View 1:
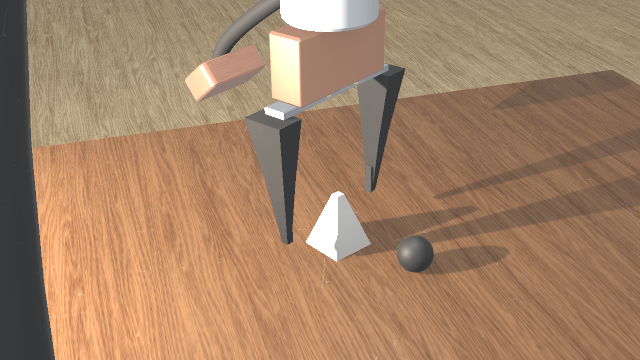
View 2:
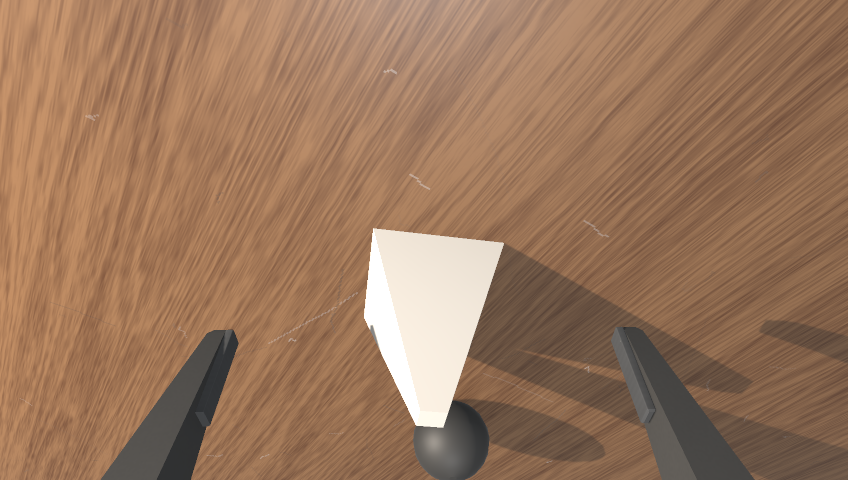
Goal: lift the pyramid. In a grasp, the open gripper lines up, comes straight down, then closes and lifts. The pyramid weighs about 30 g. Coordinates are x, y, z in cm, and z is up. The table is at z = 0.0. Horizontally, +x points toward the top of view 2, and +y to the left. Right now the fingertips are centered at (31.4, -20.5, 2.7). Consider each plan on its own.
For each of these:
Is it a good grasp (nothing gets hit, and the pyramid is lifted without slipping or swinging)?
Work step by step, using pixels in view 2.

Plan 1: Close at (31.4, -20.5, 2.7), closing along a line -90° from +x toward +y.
Open fingertips: (236, 335) and (612, 332)
Their height above the table: 2.7 cm
Way in: clear.
The fingers overlap it by 2.2 cm from their tips.
Width at the pads: 2.2 cm
Once gripped, the pads press on it about 20° from head-on.
Weight: about 30 g
Center of mass: (430, 316), 0.7 cm horizontally from the middle of where it's gripped
The pads can hold that.
Answer: Yes

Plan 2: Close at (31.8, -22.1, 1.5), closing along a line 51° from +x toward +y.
Open fingertips: (323, 201) and (595, 361)
Their height above the table: 1.5 cm
Way in: clear.
The fingers overlap it by 1.3 cm from their tips.
They meet a corner or a slope.
That's too steep for friction to hold.
Answer: No

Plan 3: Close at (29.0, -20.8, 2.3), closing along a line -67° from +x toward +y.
Open fingertips: (293, 407) and (603, 328)
Their height above the table: 2.3 cm
Way in: clear.
The fingers overlap it by 0.7 cm from their tips.
They meet a corner or a slope.
That's too steep for friction to hold.
Answer: No
